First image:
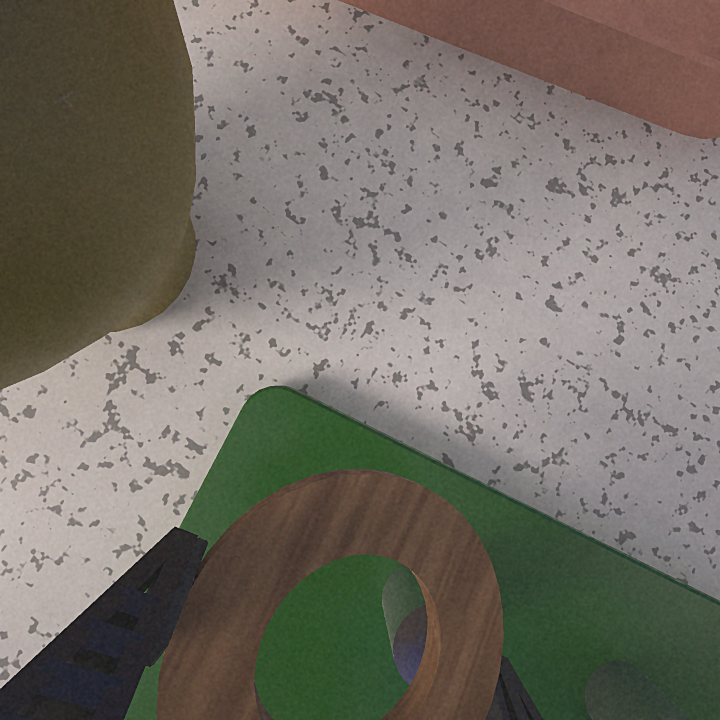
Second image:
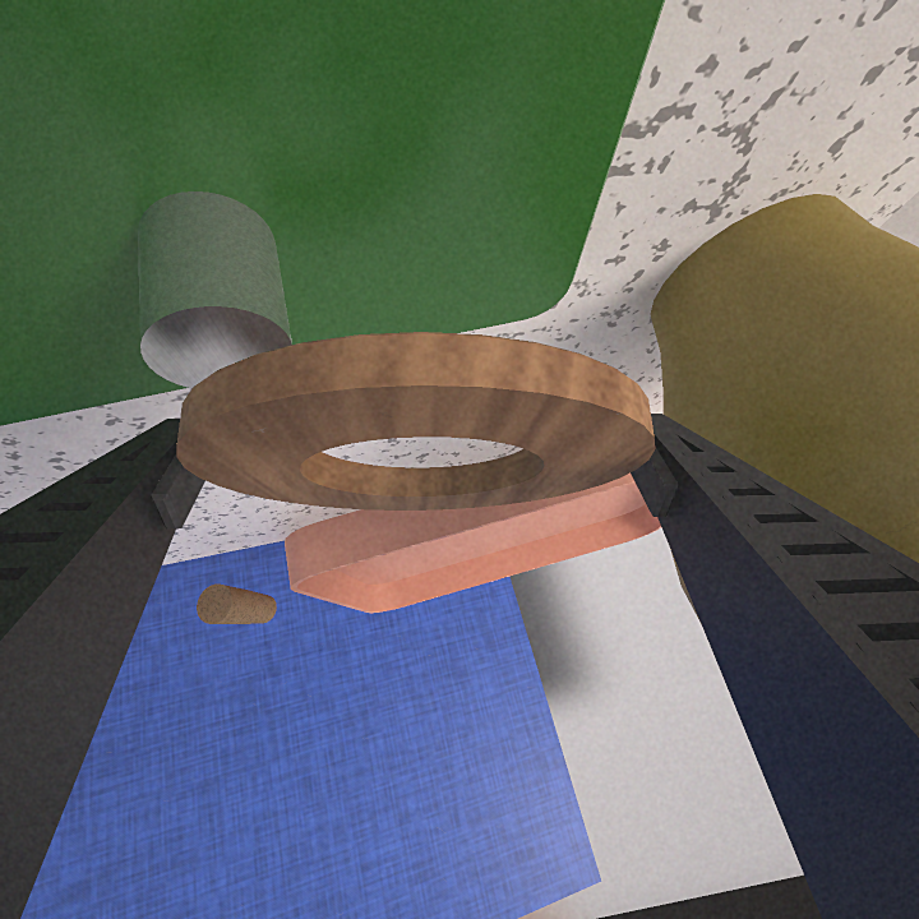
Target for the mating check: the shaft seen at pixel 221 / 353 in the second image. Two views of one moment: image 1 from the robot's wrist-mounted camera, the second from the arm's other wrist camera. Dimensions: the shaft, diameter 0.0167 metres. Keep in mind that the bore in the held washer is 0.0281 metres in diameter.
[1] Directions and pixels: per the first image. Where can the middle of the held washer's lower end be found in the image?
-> (346,638)

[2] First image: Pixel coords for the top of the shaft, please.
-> (435,647)

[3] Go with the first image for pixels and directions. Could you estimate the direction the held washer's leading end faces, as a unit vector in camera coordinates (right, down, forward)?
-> [-0.32, 0.09, 0.94]

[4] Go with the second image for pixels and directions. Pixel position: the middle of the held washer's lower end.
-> (423,438)

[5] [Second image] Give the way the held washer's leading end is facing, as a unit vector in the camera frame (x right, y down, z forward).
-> [-0.03, -0.96, 0.28]

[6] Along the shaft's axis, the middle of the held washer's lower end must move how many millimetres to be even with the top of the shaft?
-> 16 mm

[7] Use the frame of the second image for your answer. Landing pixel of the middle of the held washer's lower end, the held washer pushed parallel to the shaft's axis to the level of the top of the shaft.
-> (396,333)

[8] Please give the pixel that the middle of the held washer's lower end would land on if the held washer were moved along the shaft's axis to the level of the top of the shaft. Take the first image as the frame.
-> (343,586)

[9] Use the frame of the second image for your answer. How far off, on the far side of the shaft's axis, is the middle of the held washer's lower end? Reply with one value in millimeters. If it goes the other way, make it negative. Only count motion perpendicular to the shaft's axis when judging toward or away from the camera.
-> 0

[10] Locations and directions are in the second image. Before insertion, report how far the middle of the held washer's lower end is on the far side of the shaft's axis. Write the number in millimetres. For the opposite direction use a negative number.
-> 0

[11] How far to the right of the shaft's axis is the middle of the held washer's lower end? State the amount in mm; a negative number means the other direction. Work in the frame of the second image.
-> 22

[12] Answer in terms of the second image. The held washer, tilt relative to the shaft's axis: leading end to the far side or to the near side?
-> Near side

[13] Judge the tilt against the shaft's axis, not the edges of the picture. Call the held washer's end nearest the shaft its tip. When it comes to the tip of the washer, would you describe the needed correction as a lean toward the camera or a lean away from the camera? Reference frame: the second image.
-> Away

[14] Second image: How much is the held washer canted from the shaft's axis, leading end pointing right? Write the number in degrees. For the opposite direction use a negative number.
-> 12
